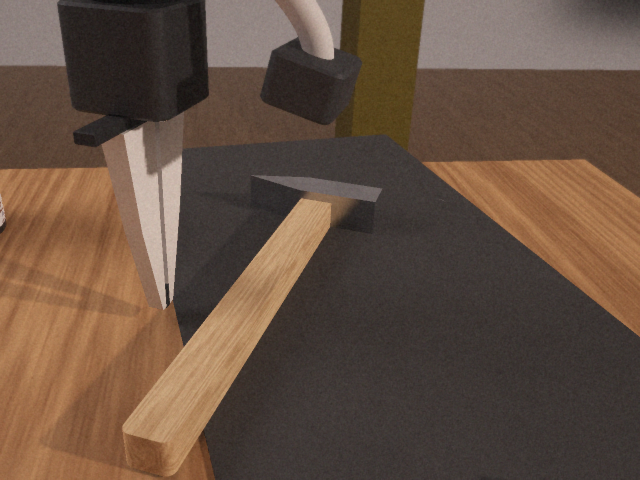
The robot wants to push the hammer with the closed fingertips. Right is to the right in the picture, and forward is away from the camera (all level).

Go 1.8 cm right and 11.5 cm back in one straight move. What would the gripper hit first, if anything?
The hammer
